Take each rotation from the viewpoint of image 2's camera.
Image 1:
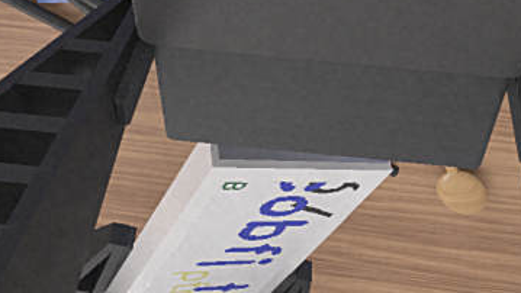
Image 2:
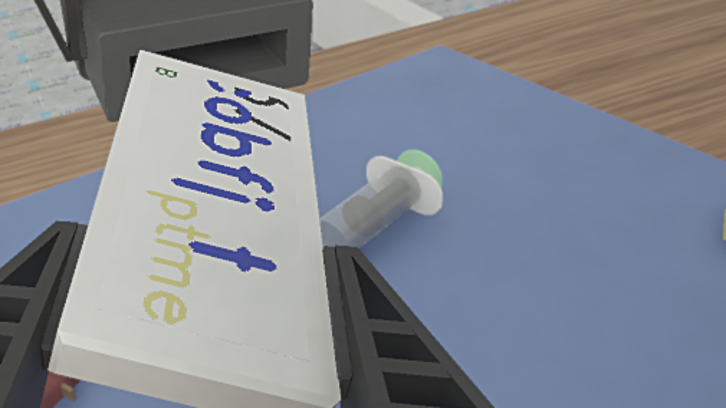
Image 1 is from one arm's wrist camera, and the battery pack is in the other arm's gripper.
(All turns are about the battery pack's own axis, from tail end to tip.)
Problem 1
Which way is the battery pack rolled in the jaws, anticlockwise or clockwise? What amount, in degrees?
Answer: 12.2° clockwise
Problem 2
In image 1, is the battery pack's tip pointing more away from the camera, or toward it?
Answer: toward
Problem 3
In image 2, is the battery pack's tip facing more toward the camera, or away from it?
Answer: away
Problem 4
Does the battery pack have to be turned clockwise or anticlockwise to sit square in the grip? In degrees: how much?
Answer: 12.2° anticlockwise
